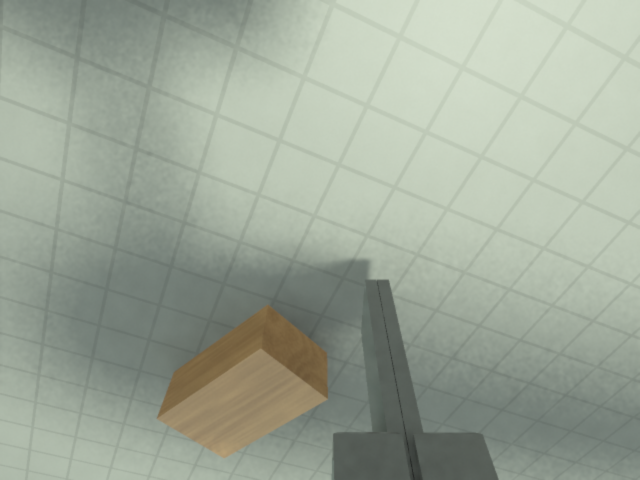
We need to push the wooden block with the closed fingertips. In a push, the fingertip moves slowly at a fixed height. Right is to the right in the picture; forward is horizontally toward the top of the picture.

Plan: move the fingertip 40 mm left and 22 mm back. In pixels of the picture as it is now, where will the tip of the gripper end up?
[254, 354]

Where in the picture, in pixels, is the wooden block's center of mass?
[245, 384]

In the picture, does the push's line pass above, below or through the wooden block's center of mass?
Above it

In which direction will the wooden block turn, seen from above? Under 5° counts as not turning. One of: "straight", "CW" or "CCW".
CCW

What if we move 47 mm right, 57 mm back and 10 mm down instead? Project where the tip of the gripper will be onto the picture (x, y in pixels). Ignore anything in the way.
[477, 397]

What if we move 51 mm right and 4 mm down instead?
[528, 297]

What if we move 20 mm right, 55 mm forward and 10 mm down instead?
[456, 126]

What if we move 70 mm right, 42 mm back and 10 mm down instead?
[545, 371]

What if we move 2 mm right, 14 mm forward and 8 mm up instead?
[386, 286]

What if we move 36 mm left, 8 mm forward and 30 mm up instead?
[244, 358]

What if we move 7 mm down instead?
[371, 290]
